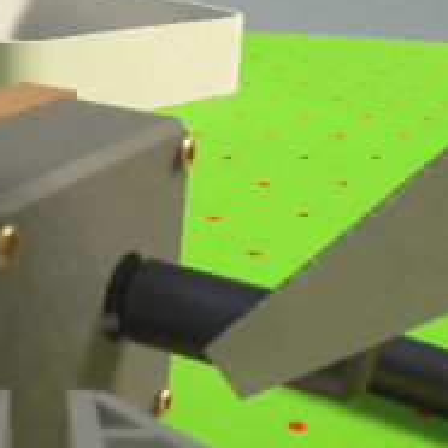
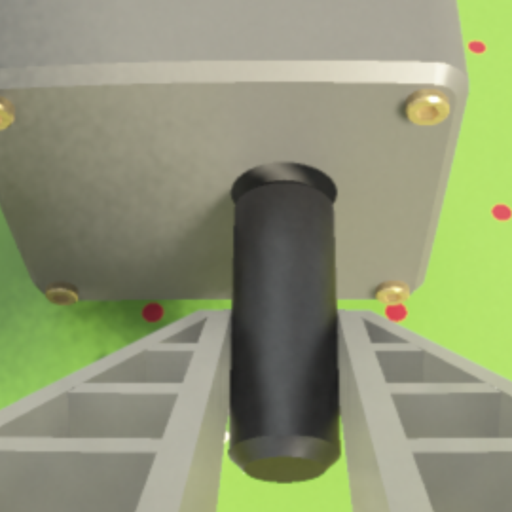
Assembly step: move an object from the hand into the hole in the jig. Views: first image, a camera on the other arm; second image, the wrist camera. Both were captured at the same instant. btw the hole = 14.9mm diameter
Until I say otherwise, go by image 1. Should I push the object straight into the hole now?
Yes. It's lined up and straight, so slide it straight in.
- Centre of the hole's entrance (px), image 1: (124, 297)
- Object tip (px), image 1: (131, 297)
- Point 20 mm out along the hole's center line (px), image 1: (241, 328)
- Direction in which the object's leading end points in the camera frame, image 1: [-0.86, -0.29, 0.43]
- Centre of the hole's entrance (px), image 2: (284, 193)
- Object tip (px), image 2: (284, 200)
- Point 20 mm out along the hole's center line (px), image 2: (284, 321)
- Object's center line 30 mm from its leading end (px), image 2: (284, 400)
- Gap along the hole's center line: 1 mm
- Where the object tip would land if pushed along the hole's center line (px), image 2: (284, 192)
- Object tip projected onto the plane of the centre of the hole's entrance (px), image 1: (124, 295)
